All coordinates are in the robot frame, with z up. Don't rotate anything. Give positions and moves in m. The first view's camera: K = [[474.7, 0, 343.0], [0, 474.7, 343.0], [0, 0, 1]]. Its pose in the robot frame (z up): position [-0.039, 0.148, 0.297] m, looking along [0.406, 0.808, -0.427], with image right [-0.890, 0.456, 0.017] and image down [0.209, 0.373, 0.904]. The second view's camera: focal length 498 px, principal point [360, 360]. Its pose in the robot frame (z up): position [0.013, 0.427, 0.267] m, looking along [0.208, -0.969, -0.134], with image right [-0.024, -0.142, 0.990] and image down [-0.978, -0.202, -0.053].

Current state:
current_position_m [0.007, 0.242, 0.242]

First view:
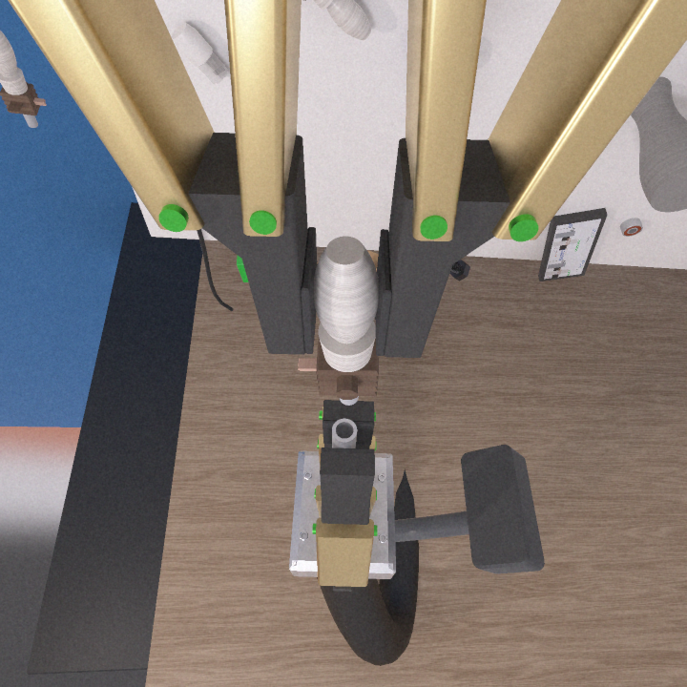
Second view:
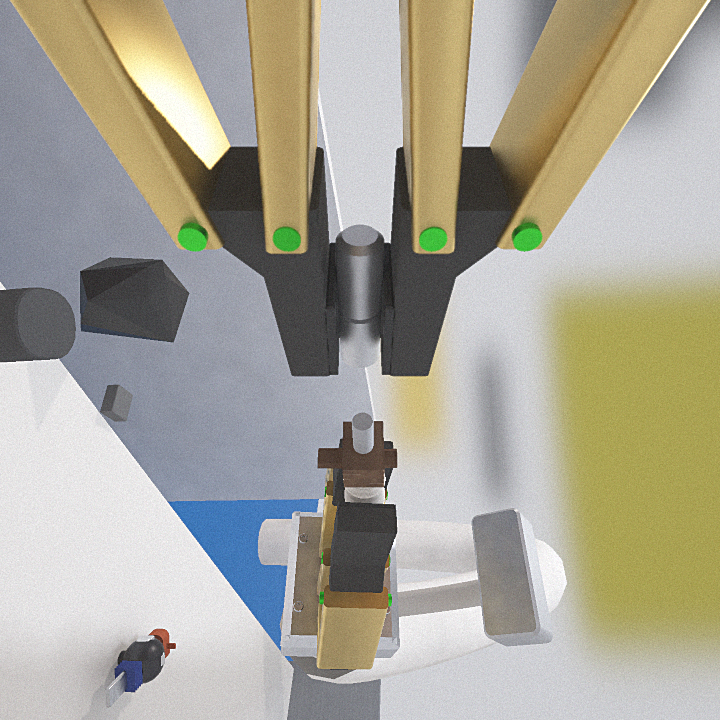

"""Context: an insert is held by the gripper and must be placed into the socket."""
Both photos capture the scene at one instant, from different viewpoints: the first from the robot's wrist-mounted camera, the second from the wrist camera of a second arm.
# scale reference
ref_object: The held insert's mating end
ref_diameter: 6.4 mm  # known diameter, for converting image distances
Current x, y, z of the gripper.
[0.007, 0.242, 0.242]

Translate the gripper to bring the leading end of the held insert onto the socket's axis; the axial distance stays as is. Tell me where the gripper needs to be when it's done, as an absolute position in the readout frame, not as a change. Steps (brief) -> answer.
Now at [0.007, 0.242, 0.242]
Move by [0.001, 0.000, -0.001]
x: 0.007 + 0.001 = 0.008
y: 0.242 + 0.000 = 0.242
z: 0.242 - 0.001 = 0.241
Answer: [0.008, 0.242, 0.241]

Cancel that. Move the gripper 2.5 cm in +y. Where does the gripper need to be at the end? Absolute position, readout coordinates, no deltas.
[0.007, 0.267, 0.242]
